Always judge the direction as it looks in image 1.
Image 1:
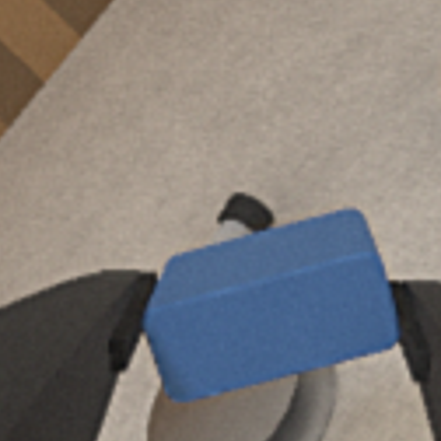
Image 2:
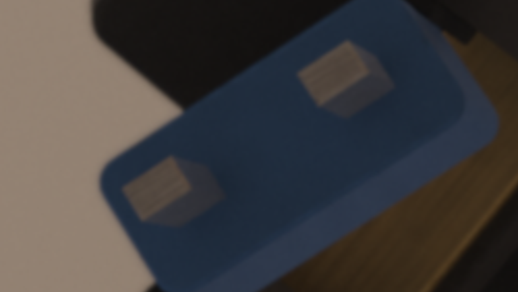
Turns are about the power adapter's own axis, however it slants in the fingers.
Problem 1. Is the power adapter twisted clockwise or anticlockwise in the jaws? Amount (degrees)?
Anticlockwise, 17.6°

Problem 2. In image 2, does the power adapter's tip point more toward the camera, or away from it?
Toward

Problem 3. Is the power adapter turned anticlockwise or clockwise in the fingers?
Anticlockwise
